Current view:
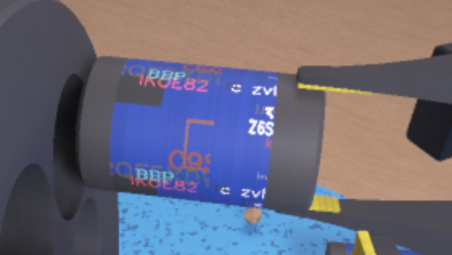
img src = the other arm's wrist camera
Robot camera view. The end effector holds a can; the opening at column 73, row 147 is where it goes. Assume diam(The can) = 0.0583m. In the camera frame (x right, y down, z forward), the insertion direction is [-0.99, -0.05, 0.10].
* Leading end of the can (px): (92, 121)
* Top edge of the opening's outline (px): (76, 74)
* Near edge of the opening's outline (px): (52, 148)
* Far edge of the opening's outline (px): (89, 146)
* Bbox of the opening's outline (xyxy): [52, 74, 89, 220]
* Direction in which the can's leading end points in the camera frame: [-0.99, -0.11, 0.11]
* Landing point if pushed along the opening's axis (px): (85, 121)
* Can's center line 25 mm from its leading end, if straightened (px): (149, 124)
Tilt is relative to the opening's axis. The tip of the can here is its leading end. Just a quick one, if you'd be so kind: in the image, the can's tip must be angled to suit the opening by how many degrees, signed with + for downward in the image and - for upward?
+4°
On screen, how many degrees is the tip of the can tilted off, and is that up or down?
4°, up
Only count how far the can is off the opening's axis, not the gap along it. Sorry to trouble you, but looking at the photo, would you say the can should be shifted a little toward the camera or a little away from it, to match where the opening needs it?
toward
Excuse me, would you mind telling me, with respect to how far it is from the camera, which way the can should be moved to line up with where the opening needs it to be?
Nearer the camera
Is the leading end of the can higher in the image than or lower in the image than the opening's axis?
Higher
